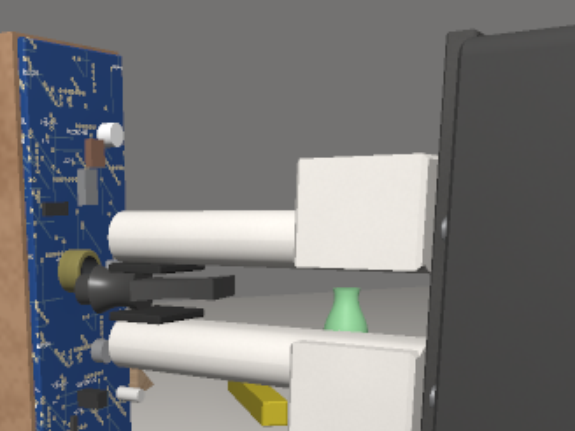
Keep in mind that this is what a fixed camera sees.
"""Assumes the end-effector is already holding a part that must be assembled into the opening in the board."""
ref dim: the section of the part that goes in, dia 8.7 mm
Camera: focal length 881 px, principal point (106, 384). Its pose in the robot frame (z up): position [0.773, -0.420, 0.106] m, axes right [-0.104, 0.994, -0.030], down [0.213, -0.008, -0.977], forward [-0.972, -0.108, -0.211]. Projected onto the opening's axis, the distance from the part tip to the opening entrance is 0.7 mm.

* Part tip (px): (81, 289)
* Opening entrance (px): (89, 271)
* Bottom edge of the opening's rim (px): (89, 287)
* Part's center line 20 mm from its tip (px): (146, 288)
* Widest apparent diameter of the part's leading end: 29 px
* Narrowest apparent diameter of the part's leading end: 14 px
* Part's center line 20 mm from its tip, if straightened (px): (141, 292)
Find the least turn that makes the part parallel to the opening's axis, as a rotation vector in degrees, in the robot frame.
[-2, 1, -8]
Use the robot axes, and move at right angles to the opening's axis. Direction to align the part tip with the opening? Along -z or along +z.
+z
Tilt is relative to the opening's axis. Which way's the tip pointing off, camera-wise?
Toward the camera.
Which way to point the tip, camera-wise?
Away from the camera.
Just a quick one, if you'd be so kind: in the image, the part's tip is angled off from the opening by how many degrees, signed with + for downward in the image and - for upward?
+3°
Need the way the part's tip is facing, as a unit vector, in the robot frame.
[-0.36, -0.93, -0.04]
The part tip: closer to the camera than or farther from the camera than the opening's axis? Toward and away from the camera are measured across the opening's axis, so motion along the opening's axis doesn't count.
Closer
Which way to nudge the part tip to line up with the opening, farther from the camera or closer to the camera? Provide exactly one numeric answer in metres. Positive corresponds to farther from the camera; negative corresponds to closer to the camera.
+0.0047
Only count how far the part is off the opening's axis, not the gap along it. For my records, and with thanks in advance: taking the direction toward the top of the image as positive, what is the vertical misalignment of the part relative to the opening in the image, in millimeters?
-5.2 mm
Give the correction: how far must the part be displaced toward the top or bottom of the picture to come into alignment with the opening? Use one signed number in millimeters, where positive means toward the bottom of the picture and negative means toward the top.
-5.2 mm
